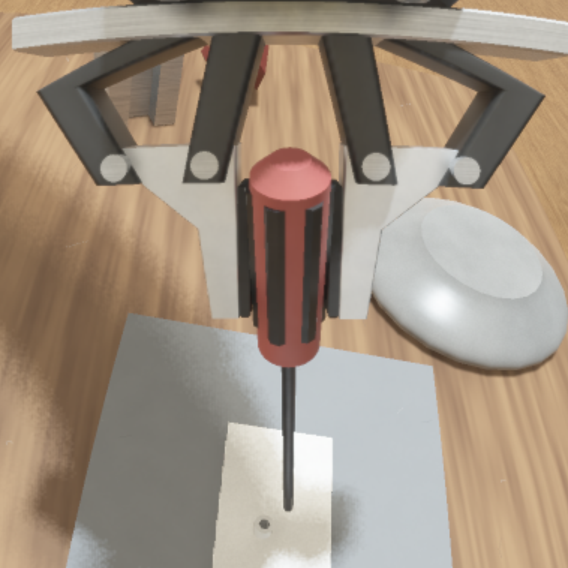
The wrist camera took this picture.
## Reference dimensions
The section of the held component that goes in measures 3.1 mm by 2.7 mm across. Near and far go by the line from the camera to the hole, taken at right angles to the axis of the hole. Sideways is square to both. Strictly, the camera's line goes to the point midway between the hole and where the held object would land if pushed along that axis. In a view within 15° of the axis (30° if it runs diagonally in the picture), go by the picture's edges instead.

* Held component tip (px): (288, 508)
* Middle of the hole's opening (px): (264, 524)
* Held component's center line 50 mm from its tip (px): (288, 422)
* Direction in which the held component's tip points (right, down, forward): [-0.02, 0.62, 0.79]
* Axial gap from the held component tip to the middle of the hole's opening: 2 mm
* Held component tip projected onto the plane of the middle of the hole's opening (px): (286, 510)

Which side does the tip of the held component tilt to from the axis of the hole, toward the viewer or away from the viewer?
Away

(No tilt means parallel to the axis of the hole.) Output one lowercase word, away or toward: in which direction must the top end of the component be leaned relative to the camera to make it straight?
away

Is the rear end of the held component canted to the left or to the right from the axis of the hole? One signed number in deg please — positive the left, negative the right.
11

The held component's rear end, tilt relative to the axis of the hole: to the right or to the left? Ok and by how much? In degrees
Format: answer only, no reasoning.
Left, 11 deg

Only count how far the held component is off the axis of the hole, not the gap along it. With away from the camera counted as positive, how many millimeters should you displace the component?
-7 mm

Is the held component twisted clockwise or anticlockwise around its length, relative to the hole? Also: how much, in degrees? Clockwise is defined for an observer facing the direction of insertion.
Unclear from this view: probably between 18 deg clockwise and 21 deg anticlockwise. I'd look again from closer, or from another side.
